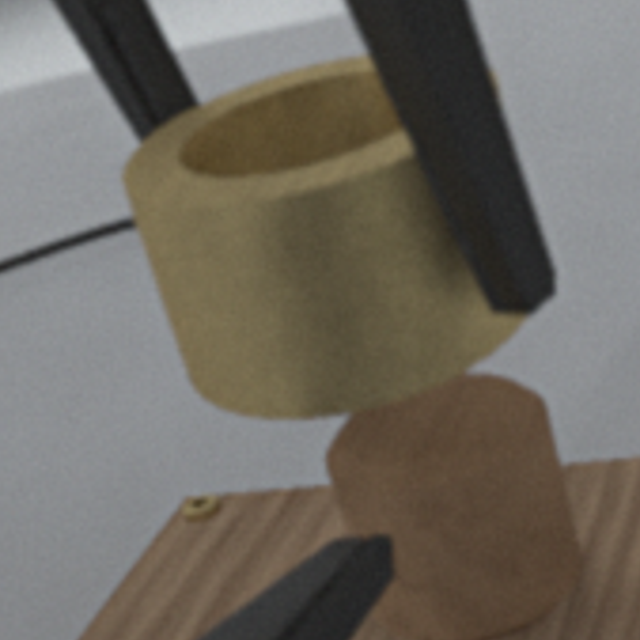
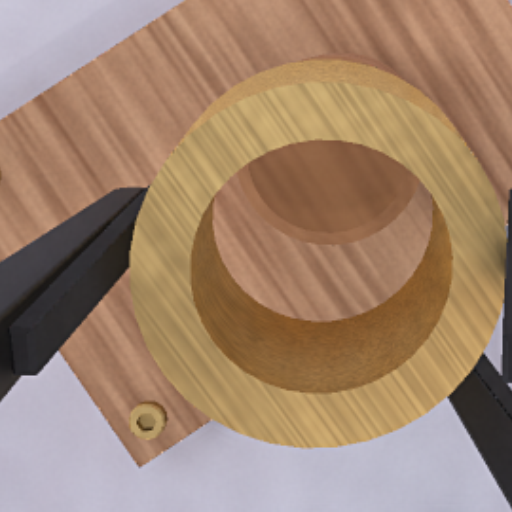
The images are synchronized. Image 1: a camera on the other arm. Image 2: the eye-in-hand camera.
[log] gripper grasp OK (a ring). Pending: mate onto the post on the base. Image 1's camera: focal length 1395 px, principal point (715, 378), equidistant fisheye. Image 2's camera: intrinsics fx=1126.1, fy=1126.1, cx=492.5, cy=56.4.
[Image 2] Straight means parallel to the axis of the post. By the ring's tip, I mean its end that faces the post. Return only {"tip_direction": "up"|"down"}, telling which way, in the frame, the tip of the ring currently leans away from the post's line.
{"tip_direction": "up"}

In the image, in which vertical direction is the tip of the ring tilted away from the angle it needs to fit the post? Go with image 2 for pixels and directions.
Up

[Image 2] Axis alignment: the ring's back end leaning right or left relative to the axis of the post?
Right

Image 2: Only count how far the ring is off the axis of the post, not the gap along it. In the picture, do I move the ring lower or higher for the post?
Move it higher in the picture.

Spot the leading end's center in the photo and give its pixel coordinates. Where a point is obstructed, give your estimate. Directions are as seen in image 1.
(361, 319)

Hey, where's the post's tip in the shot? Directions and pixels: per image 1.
(430, 416)

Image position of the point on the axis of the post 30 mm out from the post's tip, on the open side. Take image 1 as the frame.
(363, 151)

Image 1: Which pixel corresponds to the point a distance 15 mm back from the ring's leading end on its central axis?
(324, 185)

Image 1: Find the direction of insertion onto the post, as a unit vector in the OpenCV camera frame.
[0.15, 0.89, 0.42]

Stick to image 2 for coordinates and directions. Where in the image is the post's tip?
(328, 152)

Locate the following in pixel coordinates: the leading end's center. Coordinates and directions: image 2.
(324, 215)

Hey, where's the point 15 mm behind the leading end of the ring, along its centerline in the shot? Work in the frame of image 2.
(323, 249)

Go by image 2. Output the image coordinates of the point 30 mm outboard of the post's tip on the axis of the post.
(300, 184)

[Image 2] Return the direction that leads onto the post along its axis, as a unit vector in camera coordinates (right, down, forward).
[-0.05, -0.03, 1.00]

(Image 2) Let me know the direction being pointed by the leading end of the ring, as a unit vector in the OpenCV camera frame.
[-0.14, -0.10, 0.98]

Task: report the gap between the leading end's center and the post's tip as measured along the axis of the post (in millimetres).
14.1

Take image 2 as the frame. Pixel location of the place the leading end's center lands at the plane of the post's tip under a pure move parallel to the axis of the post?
(335, 197)

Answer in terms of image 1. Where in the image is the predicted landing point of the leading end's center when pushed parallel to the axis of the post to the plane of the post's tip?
(395, 441)

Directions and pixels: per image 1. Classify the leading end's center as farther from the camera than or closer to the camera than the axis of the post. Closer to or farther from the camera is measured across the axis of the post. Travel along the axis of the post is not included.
Closer

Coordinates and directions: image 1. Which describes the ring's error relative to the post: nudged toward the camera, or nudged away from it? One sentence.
It's nudged toward the camera.
